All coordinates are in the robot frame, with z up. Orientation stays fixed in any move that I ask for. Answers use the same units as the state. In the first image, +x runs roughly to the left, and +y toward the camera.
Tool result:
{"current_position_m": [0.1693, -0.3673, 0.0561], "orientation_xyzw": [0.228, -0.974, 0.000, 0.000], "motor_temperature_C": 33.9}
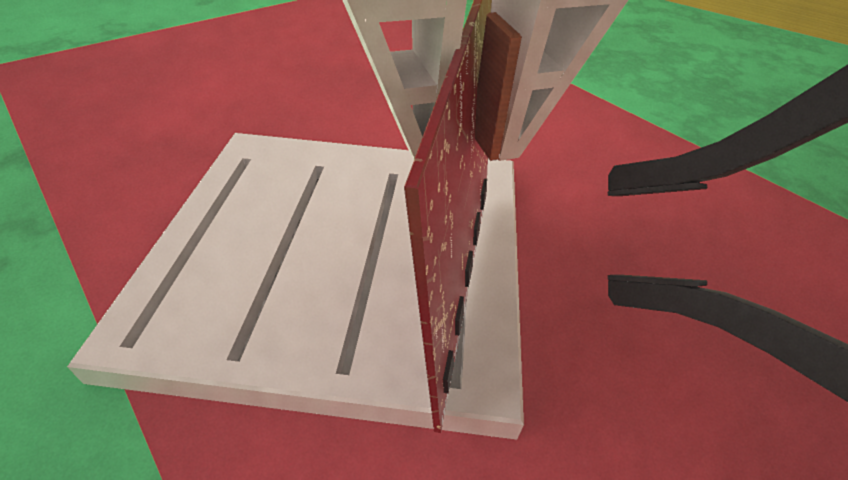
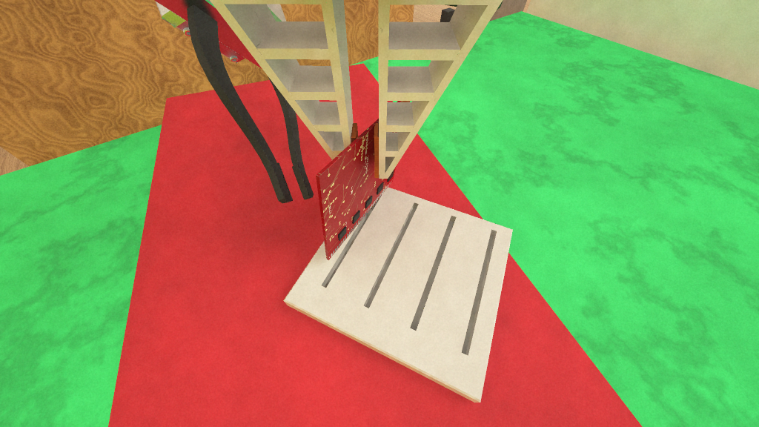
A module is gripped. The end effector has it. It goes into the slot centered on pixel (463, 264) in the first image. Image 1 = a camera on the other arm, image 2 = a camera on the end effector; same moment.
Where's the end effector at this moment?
[0.1693, -0.3673, 0.0561]
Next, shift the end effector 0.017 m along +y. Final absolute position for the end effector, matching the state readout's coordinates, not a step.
[0.1693, -0.3503, 0.0561]
